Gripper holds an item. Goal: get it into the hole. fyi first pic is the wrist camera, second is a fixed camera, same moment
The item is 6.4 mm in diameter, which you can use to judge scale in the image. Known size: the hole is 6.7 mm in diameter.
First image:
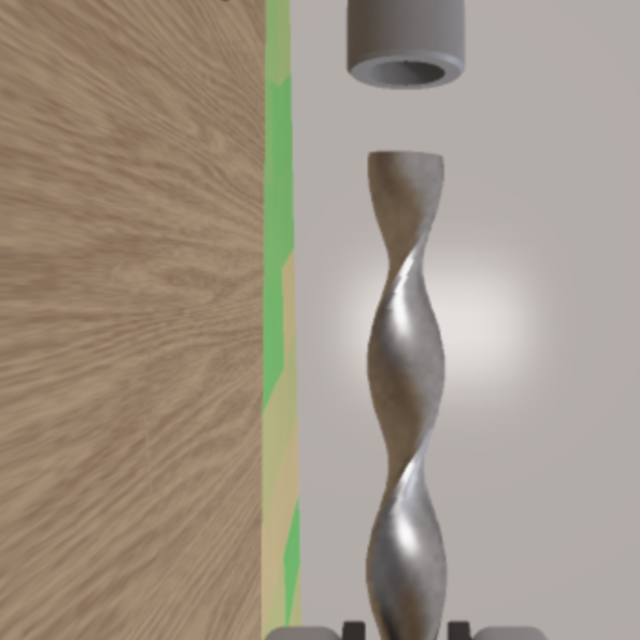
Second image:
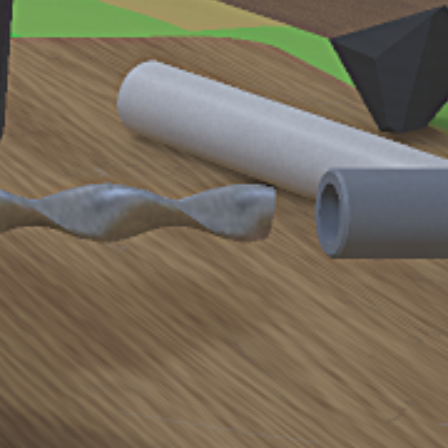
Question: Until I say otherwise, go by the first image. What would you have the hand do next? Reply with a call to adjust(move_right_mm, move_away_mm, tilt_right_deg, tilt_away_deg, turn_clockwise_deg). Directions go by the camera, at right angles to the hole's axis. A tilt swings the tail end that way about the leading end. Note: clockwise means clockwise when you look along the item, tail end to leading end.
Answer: adjust(0.0, 0.0, 0, 0, 0)
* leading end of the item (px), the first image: [405, 155]
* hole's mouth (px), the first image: [405, 73]
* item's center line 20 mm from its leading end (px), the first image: [406, 398]
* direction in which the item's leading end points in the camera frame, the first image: [0.00, -0.99, 0.15]
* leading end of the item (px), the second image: [269, 213]
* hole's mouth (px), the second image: [329, 213]
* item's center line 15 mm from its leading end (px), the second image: [138, 213]
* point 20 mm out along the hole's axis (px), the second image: [156, 213]
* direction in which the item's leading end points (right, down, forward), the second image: [0.96, 0.01, 0.26]
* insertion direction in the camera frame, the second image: [0.96, 0.01, 0.26]
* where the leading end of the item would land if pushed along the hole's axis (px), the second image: [329, 213]
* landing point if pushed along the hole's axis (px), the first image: [405, 73]
